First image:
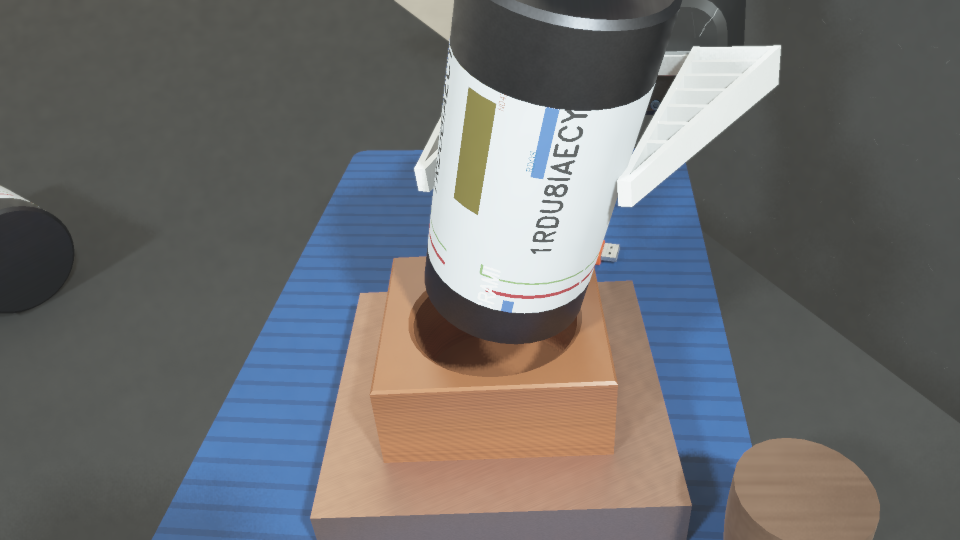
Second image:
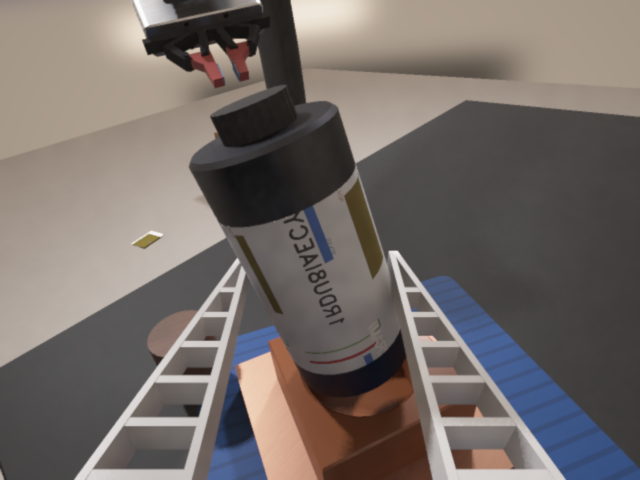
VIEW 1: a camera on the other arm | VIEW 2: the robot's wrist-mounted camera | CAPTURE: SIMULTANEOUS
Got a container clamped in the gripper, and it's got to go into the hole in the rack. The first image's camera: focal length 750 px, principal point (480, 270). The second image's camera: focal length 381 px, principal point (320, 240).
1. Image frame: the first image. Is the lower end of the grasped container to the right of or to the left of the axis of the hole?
Right

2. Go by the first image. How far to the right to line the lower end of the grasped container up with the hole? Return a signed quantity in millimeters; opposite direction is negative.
-4.4

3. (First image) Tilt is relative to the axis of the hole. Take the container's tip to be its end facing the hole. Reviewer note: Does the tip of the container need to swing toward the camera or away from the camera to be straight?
The tip needs to swing 9° toward the camera.

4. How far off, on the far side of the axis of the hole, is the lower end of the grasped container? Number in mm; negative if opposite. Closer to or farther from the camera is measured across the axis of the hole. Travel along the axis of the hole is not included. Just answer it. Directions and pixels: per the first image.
1.6

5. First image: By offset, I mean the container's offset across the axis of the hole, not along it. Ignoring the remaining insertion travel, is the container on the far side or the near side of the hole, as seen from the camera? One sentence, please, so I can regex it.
It is on the far side.

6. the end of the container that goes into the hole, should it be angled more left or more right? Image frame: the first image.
right

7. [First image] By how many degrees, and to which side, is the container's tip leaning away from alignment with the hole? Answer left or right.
11 degrees, left
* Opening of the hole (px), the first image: (494, 316)
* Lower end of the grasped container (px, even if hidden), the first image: (503, 285)
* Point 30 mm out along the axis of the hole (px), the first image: (490, 256)
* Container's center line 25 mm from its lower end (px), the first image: (513, 239)
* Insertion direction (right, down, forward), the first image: [0.06, 0.81, 0.58]
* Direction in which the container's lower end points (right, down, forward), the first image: [-0.13, 0.70, 0.70]
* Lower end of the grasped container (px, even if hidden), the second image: (353, 349)
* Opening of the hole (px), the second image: (359, 360)
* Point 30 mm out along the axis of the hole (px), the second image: (357, 324)
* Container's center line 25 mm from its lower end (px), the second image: (339, 317)
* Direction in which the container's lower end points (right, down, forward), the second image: [0.33, 0.82, 0.47]
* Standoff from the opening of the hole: 14.2 mm
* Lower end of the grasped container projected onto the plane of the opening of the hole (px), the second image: (354, 365)
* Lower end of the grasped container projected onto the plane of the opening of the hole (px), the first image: (505, 312)
